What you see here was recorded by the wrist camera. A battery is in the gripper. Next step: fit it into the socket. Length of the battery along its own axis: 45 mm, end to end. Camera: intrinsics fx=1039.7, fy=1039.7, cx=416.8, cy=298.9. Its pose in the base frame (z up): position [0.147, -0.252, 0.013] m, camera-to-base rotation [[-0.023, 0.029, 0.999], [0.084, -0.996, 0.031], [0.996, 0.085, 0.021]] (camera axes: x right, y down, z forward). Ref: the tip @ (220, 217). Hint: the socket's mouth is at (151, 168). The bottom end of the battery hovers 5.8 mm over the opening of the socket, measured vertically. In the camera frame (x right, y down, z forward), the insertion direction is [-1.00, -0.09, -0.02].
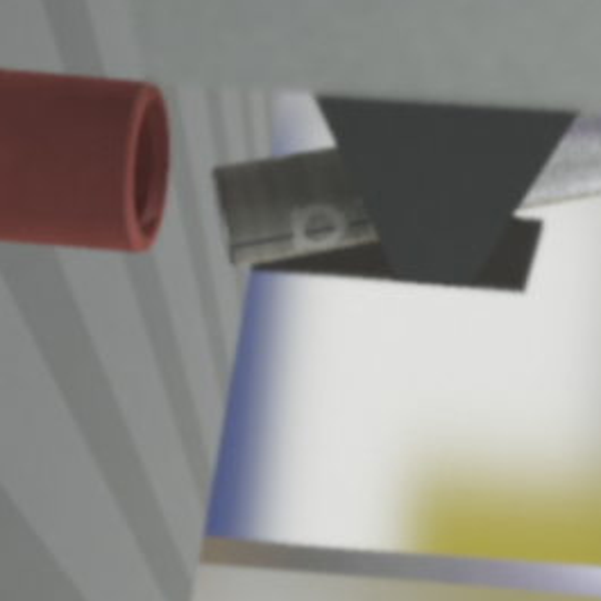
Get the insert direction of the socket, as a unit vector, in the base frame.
[0.00, 0.00, -1.00]
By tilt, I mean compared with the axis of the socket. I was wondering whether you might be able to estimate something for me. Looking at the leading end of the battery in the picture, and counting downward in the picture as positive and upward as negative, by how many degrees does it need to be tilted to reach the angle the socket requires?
-15°
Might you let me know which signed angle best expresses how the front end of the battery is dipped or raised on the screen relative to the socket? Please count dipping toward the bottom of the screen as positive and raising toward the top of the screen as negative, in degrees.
+15°
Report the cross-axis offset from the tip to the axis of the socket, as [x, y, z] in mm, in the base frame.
[-7.1, 3.5, 0.0]
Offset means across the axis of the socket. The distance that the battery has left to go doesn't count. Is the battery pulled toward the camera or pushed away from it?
pushed
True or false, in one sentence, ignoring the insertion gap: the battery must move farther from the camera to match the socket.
False, it must not move farther from the camera.
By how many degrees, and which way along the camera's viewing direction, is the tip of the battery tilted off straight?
13° toward the camera
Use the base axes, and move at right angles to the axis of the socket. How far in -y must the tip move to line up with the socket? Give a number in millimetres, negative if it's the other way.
-3.5
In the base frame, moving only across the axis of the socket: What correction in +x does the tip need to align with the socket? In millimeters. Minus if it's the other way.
-7.1
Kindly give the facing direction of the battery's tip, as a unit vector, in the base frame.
[-0.18, -0.29, -0.94]
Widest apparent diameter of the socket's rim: 115 px
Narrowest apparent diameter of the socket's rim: 28 px
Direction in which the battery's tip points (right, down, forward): [-0.96, 0.20, -0.21]
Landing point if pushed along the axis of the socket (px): (164, 212)
